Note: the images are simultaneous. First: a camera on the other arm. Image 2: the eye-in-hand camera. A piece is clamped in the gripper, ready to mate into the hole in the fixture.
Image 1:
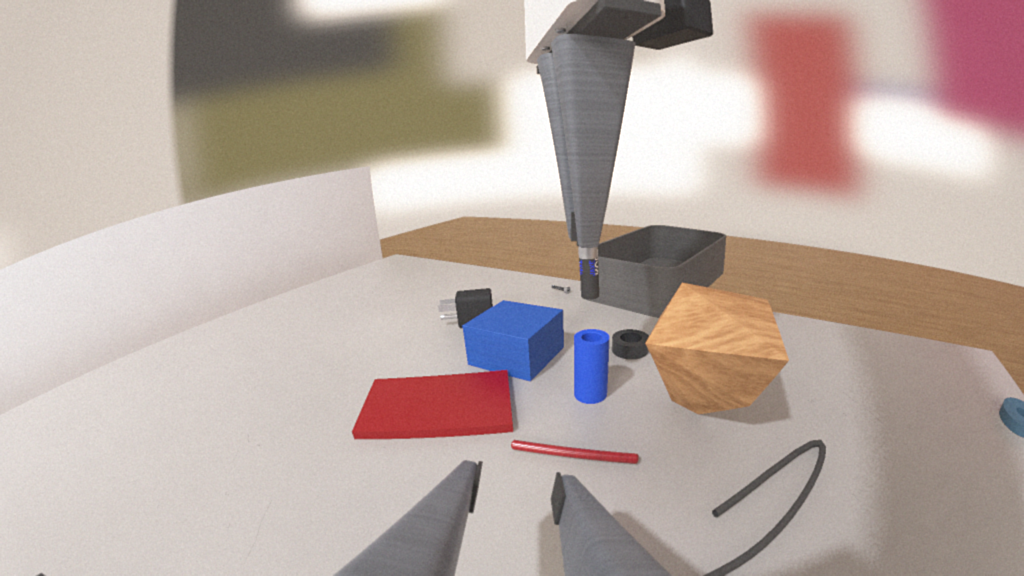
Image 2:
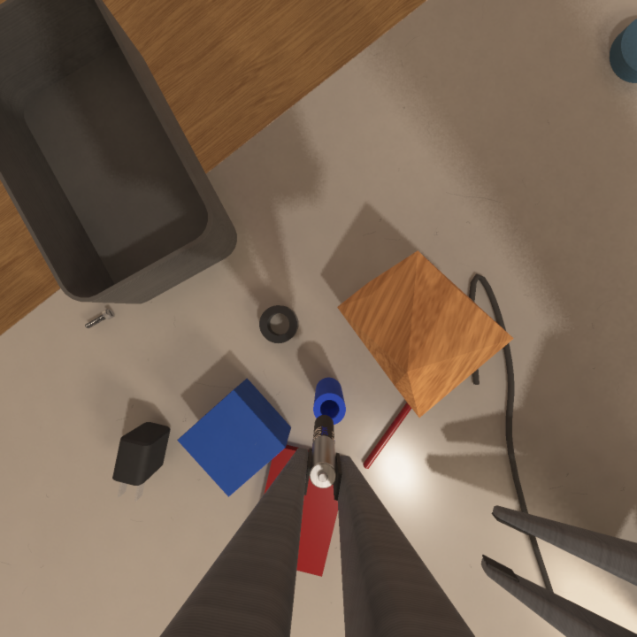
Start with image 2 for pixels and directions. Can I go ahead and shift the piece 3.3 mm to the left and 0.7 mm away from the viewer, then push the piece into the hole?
Not yet. That move goes the wrong way. Shift the piece 3.3 mm to the right and 0.7 mm away from the viewer. Then guide it straight in.
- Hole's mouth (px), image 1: (591, 336)
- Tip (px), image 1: (590, 296)
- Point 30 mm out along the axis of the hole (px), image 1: (591, 287)
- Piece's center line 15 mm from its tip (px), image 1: (589, 271)
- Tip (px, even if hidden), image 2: (324, 423)
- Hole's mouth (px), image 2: (329, 409)
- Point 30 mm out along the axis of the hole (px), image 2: (330, 430)
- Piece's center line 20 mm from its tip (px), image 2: (323, 442)
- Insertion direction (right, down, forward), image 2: [0.03, -0.03, 1.00]
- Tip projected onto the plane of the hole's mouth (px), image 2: (324, 408)
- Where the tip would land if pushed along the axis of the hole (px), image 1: (590, 334)
